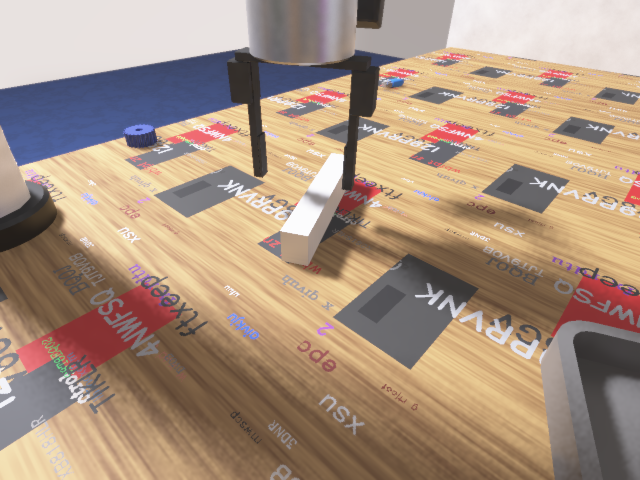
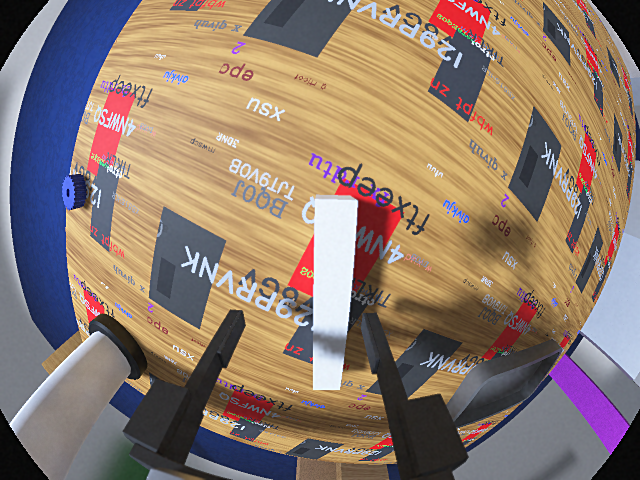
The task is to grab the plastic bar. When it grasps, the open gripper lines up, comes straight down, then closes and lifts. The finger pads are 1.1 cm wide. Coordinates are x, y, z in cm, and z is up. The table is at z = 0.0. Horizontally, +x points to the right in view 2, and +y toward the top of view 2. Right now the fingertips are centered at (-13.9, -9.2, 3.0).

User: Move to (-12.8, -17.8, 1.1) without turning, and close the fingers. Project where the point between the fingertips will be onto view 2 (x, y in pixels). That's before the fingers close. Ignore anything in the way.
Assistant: (321, 385)

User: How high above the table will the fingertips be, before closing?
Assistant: 1.1 cm

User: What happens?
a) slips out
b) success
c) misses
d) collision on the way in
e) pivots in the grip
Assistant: c

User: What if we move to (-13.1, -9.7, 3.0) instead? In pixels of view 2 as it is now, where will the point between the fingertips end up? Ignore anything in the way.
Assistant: (317, 327)
